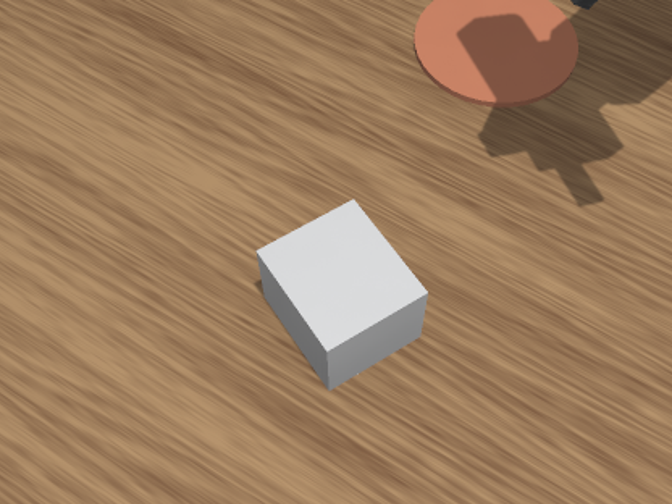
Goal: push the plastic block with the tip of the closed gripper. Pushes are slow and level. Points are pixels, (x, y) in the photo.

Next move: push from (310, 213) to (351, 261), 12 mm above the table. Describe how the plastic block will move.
It slides, and turns clockwise by about 30° (seen from above).
